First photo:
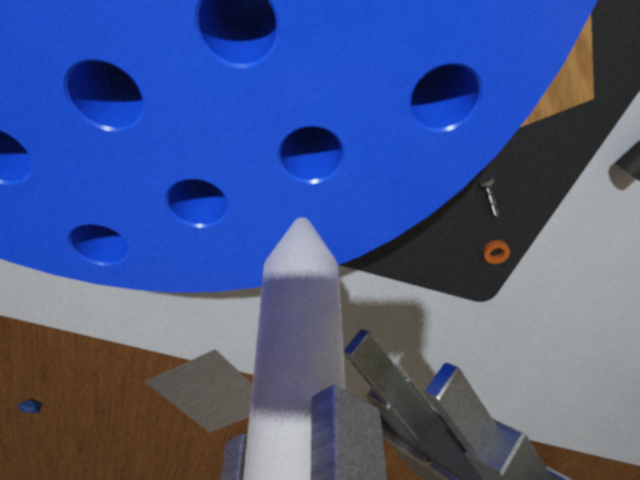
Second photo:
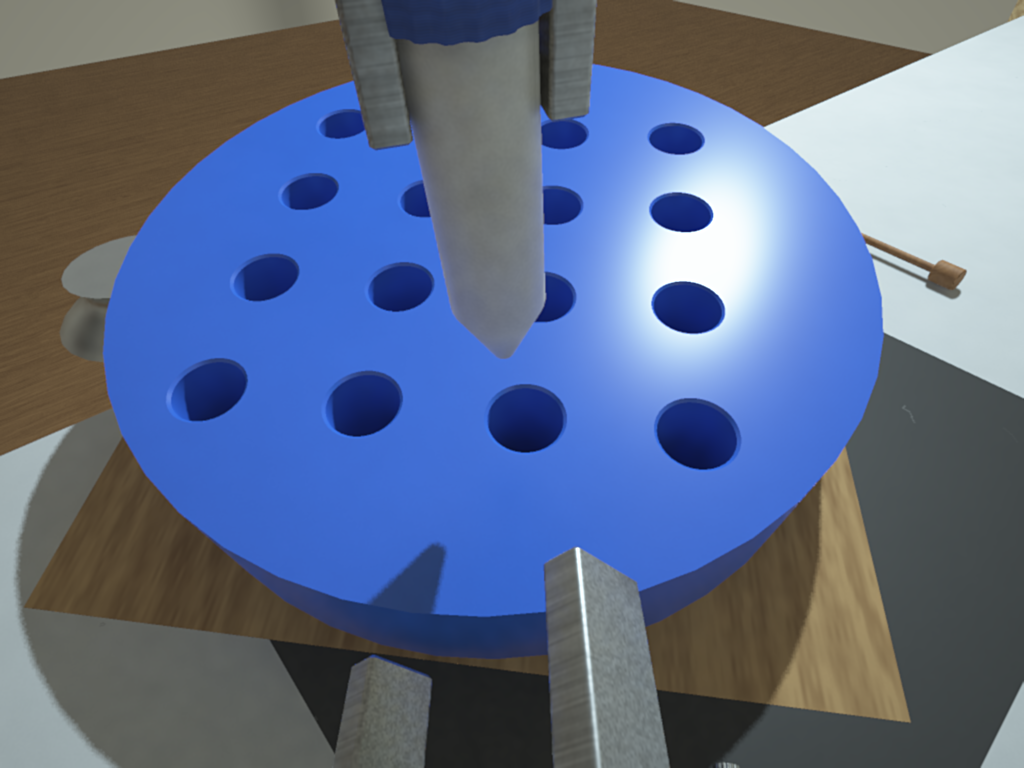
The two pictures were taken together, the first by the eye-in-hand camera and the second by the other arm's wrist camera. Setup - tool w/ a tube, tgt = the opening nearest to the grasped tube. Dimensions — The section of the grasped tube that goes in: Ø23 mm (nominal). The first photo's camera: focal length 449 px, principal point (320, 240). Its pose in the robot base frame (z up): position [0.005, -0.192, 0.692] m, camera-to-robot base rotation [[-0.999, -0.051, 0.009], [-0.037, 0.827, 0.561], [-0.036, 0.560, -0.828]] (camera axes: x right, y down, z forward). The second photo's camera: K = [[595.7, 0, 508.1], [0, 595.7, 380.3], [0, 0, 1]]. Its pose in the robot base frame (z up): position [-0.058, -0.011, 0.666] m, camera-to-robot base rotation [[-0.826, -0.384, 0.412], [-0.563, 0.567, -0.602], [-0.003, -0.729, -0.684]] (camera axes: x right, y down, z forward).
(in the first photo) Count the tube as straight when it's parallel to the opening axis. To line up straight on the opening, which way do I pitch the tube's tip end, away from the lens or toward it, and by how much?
Away from the lens, 2°
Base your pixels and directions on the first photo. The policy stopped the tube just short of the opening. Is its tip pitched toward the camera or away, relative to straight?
Its tip is pitched toward the camera.
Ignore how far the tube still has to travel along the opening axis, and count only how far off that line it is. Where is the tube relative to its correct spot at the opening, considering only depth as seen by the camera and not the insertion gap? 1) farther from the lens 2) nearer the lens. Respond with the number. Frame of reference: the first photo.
1
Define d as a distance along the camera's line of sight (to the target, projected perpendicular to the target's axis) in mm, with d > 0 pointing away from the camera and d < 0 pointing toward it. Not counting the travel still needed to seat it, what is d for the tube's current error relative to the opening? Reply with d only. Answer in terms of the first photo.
4
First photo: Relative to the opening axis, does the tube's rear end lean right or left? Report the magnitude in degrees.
2° left
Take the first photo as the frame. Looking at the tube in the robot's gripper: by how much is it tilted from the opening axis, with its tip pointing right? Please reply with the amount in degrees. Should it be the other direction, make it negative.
2
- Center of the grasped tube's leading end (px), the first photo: (302, 223)
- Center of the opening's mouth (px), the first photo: (311, 156)
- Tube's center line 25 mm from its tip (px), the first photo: (301, 281)
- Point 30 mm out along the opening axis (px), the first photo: (314, 205)
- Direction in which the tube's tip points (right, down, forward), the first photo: [-0.01, -0.72, 0.70]
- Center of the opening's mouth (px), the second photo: (525, 417)
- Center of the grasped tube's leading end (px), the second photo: (503, 350)
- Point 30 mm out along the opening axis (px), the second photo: (525, 359)
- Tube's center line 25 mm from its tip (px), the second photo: (495, 284)
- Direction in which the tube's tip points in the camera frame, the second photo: [0.07, 0.58, 0.81]
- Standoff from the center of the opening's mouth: 35 mm
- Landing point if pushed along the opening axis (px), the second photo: (507, 420)
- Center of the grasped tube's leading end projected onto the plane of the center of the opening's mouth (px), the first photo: (300, 164)
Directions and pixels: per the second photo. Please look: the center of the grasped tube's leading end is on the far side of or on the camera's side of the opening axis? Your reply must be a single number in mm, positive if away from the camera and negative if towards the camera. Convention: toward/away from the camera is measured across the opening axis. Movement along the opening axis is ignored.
-1
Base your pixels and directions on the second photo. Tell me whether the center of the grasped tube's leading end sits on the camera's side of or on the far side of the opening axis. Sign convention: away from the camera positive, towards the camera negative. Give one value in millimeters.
-1
